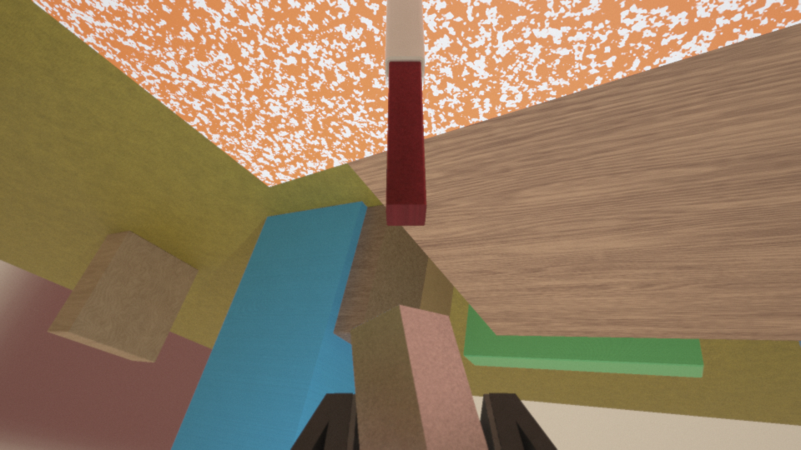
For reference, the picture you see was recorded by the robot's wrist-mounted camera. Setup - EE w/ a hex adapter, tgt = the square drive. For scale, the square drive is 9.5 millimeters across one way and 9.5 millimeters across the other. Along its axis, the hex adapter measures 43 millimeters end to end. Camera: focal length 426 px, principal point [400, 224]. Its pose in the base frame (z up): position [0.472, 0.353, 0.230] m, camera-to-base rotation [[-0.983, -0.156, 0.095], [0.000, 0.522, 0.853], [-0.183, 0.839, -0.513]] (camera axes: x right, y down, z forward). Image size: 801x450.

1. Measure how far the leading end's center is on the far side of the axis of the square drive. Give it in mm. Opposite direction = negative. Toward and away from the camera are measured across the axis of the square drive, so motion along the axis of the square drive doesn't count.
-1.0
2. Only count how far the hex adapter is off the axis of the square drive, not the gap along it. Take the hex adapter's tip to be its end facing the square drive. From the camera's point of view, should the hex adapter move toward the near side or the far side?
Toward the far side.
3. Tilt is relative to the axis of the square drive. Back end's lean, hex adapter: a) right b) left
a
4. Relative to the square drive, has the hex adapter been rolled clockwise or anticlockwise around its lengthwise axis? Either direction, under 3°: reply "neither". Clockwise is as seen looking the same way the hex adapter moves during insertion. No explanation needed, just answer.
neither
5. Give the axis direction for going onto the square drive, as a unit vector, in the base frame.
[0.18, 0.00, -0.98]
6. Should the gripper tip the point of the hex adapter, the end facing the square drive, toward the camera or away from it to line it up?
Toward the camera
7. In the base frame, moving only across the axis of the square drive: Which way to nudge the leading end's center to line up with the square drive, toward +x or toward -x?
-x
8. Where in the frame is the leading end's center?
[400, 338]
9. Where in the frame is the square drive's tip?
[406, 215]
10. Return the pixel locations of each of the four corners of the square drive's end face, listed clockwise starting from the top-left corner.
[385, 204], [426, 204], [424, 225], [386, 225]
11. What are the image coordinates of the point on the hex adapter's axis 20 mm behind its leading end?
[419, 440]
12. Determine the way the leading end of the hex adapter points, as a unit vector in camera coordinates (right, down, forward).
[-0.15, -0.65, 0.75]
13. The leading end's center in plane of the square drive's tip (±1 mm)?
no
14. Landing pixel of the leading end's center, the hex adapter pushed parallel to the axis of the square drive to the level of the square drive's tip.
[400, 213]
